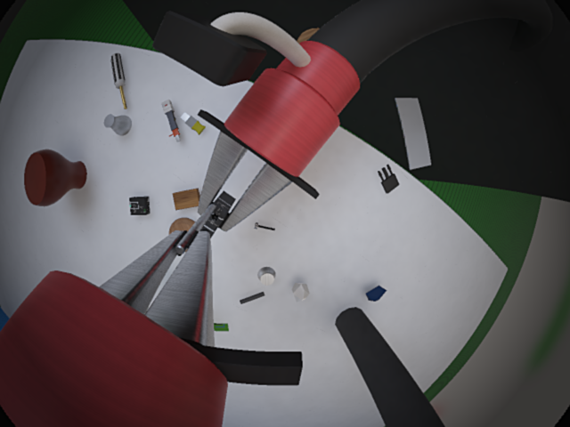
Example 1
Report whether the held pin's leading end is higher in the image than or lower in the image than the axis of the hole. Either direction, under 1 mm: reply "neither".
higher

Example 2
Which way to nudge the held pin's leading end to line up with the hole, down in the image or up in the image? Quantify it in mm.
down, 11.5 mm

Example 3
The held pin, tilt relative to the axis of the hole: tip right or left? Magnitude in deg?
0°

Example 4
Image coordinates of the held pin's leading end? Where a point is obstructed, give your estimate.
x=212, y=207

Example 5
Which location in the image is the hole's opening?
x=214, y=217

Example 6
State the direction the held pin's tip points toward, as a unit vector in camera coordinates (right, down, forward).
[0.00, -0.40, 0.92]

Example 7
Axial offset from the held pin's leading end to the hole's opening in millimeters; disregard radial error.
5.1 mm

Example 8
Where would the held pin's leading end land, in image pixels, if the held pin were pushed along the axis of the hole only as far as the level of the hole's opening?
x=214, y=205
